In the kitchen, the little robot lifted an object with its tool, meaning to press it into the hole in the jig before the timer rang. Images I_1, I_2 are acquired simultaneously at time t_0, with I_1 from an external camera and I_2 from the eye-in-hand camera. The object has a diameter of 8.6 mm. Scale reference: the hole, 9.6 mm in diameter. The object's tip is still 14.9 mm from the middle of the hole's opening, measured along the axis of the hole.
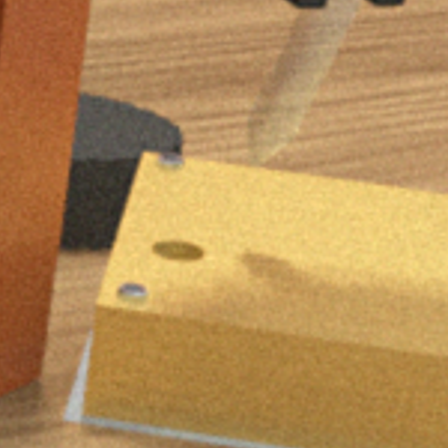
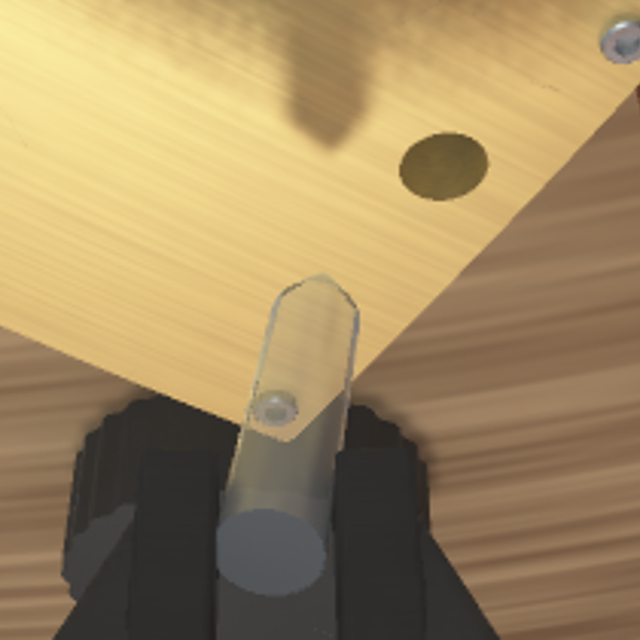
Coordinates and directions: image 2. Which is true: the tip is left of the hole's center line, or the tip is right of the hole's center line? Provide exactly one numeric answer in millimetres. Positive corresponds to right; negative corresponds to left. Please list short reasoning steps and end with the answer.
Tip at [322, 281], hole at [444, 167]
Gap along the axis ≈ 14.9 mm
Pushed straight in, it lands at [315, 183]
Its miss has a component of 129.3 px left
Scale that way ≈ 9.42 px/mm
Offset = 129.3 / 9.42 = 13.7 mm
Final answer: -13.7
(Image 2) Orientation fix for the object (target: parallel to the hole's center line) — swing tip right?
No
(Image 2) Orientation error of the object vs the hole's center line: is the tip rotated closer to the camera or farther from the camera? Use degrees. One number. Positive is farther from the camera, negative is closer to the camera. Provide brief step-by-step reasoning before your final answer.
If it were straight, the object would be seen about 45° from end-on
It's seen about 29° from end-on
Its back end leans 45 - 29 = 16° closer to the camera, so its tip points farther from the camera
Final answer: 16
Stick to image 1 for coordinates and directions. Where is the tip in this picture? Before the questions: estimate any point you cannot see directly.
[253, 162]
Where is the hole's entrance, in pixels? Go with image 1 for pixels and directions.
[178, 250]
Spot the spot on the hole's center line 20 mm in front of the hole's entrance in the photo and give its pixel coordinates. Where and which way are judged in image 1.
[193, 144]
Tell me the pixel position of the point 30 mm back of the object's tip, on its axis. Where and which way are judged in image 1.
[323, 21]
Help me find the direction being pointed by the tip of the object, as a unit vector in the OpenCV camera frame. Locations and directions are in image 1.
[-0.28, 0.73, 0.62]
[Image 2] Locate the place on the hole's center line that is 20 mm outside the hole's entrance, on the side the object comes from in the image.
[466, 300]
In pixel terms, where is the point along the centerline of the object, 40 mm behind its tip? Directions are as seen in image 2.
[273, 526]
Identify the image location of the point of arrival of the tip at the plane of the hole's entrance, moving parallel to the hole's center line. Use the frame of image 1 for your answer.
[241, 240]
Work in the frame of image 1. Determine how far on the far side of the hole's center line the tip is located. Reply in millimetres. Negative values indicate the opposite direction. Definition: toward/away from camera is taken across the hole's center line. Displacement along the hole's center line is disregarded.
8.6
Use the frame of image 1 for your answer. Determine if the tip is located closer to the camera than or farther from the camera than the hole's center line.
Farther
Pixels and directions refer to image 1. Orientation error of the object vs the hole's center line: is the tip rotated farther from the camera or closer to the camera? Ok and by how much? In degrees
Farther, 9 degrees
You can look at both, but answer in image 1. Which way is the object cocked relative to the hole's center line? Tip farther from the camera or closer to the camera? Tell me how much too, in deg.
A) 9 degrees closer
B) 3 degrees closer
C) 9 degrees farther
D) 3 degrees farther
C
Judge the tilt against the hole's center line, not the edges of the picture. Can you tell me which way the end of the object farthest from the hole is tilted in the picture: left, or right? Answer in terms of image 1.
Right
